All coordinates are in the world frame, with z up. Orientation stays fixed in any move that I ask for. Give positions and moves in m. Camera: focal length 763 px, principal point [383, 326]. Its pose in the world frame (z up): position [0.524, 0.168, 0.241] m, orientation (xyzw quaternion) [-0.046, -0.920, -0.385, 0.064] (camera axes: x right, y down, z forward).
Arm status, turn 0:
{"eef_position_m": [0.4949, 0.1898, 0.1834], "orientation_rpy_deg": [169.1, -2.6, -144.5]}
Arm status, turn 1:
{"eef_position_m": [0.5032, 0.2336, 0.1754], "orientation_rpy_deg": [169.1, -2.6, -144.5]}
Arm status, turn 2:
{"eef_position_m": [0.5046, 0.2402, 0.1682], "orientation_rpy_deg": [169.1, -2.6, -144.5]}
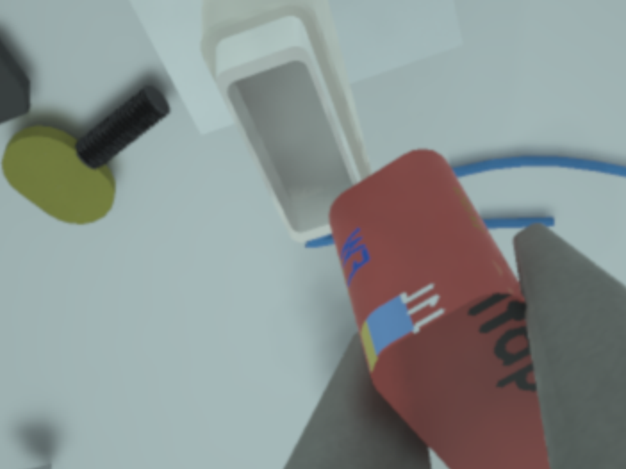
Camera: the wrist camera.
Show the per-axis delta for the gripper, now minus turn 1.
[0.0014, 0.0066, -0.0072]

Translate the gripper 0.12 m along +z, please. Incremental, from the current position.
[0.0000, 0.0000, 0.1200]

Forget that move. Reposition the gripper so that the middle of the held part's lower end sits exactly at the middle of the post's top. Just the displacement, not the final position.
[0.0179, -0.0130, -0.0127]
